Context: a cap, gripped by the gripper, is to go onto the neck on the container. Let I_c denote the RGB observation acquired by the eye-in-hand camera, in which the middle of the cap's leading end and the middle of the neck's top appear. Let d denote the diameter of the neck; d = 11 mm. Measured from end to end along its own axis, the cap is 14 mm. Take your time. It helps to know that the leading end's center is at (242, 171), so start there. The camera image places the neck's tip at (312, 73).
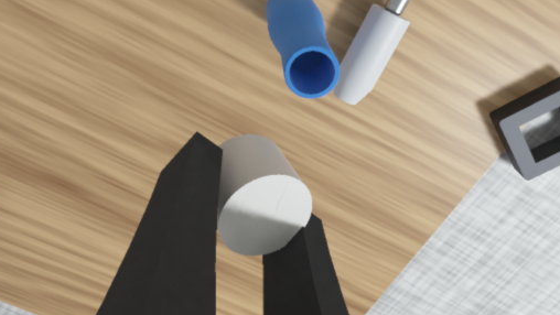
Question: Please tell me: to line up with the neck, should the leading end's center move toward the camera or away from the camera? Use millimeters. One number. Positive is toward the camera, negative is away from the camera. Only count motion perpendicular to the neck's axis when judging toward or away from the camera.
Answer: 17.2

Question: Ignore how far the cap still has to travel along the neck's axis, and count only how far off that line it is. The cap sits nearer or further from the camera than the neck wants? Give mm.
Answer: Further, 17.2 mm.

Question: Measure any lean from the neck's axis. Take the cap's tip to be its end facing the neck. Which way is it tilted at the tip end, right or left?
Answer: left

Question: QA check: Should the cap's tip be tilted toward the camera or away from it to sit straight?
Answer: The tip should be tilted 7° away from the camera.

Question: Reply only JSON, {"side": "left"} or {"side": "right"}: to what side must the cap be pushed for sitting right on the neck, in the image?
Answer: {"side": "right"}
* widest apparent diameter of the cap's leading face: 87 px
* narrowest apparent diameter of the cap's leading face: 68 px
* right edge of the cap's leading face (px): (282, 159)
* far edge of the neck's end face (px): (313, 98)
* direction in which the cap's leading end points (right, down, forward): [-0.33, -0.43, 0.84]
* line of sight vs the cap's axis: 38 deg
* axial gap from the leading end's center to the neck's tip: 6.0 mm
